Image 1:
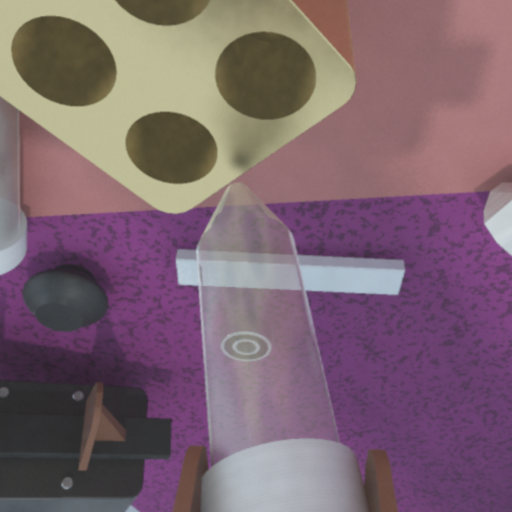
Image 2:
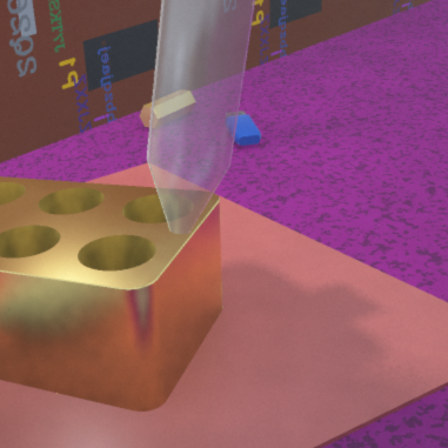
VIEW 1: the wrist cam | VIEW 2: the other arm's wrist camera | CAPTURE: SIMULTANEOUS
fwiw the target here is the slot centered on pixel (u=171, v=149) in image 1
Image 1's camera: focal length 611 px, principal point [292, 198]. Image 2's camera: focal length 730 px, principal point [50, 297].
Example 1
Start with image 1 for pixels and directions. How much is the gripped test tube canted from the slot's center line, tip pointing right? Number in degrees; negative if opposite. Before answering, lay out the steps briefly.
Tip at [237, 190]
50 mm back along its center line: [259, 342]
If it were straight, that would be at [218, 343]
The difference has a component of 39.6 px right
At about 4.51 px/mm, that's 39.6 / 4.51 = 8.8 mm
Its rear end leans asin(8.8 / 50) = 10° that way, so its tip points left
Final answer: -10

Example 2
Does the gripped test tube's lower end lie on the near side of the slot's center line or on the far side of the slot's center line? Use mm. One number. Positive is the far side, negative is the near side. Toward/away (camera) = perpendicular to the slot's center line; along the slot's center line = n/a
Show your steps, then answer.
Image 1: tip at [237, 190], slot at [171, 149]
Image 2: tip at [179, 230], slot at [116, 252]
Let g be the gap along the axis, d the offset away from image 1's camera, and s the offset to the right in image 1
s ≈ 19.8 mm
In image 1 it looks 6.6 mm out along the axis: 0.64 g + 0.76 d - 0.07 s = 6.6
In image 2 it looks 4.6 mm out along the axis: 0.89 g - 0.44 d + 0.07 s = 4.6
Solving: g = 6.2 mm, d = 5.3 mm
Final answer: 5.3
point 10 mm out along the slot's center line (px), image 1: [165, 173]
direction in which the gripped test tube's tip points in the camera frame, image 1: [-0.16, -0.68, 0.72]
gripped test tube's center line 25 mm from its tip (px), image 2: [189, 152]
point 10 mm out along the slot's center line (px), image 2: [113, 224]
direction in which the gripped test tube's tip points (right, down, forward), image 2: [-0.03, 0.89, 0.45]
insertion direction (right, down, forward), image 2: [0.14, 0.86, 0.49]
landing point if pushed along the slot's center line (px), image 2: [180, 248]
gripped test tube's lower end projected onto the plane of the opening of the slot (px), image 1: [238, 176]
